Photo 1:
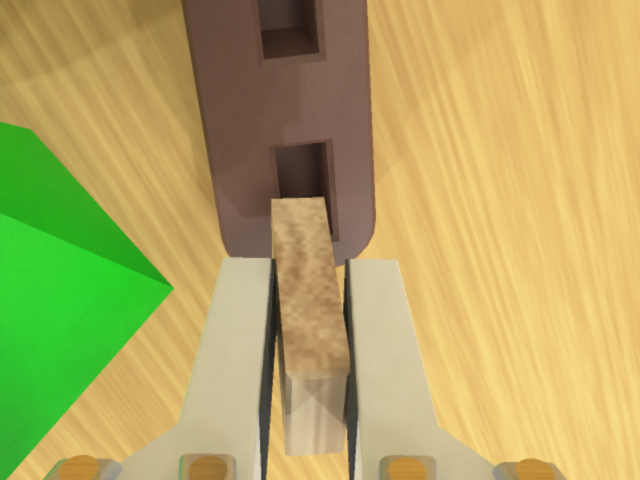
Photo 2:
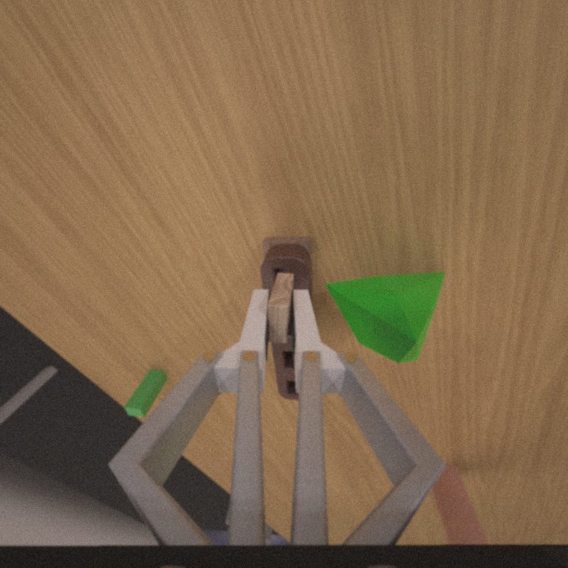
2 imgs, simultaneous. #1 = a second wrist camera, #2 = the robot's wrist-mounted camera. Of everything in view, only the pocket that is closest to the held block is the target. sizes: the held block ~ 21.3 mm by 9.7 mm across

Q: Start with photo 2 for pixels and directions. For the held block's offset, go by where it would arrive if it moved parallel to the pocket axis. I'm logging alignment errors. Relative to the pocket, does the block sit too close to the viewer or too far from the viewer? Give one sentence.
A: It sits too close to the viewer.

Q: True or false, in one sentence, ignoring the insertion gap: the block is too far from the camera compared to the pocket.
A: False, it is not too far from the camera.

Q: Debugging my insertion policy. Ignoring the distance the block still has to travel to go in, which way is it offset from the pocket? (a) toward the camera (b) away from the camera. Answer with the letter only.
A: a

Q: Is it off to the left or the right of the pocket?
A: right

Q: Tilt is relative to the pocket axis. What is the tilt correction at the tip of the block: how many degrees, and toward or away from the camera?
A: 10° toward the camera

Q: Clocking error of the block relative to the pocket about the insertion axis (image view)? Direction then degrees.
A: CW 5 deg

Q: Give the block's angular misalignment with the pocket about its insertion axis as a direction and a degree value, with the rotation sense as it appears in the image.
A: clockwise 5 deg
